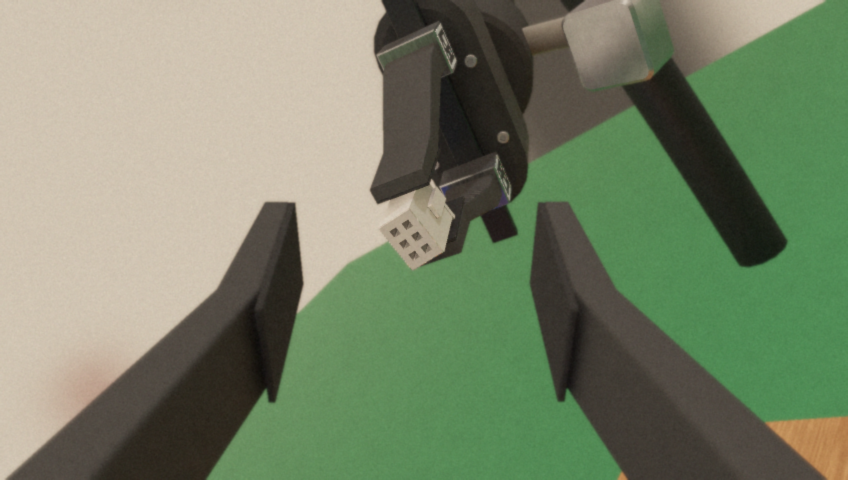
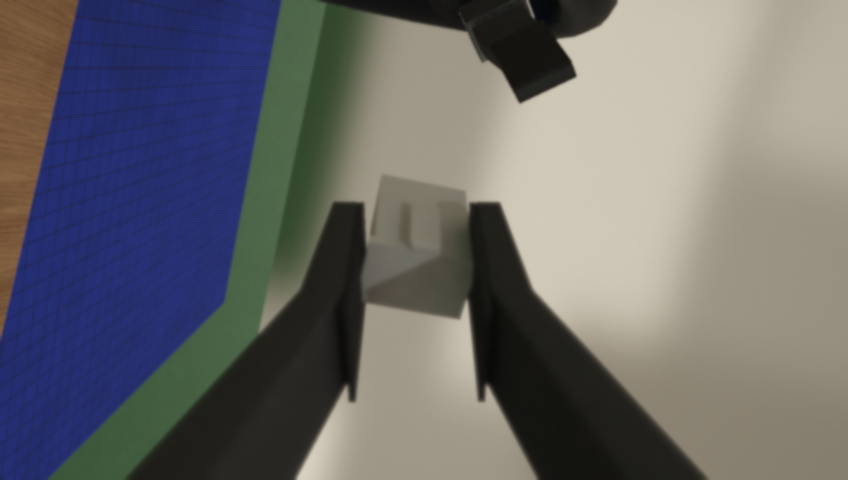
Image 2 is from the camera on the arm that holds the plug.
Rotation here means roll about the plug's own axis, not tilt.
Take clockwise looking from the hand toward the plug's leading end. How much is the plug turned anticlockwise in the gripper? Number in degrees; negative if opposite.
-12

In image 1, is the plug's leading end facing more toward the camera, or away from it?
toward

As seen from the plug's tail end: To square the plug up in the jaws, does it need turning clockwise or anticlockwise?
anticlockwise

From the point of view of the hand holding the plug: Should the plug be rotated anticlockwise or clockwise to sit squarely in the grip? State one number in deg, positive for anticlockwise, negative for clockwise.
+12

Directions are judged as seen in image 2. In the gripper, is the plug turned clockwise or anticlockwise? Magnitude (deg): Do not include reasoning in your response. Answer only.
clockwise, 12°
